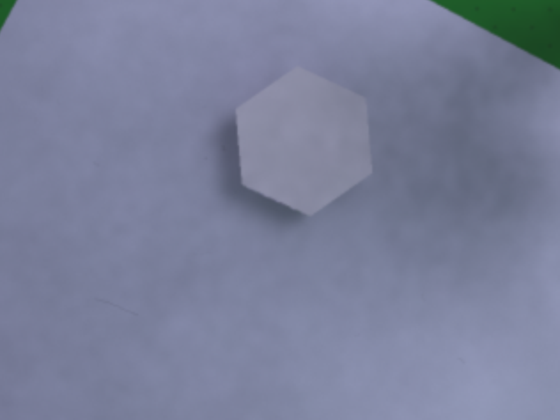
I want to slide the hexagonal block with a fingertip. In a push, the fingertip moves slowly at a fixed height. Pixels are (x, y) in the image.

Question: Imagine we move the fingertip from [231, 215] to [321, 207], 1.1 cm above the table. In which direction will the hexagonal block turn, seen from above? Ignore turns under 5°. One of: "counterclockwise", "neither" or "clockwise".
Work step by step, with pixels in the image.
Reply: In the image, it goes mostly right.
The center of mass is at [303, 142].
The push's line passes below the center of mass.
Pushing right, below the center of mass, turns it counterclockwise.
Answer: counterclockwise
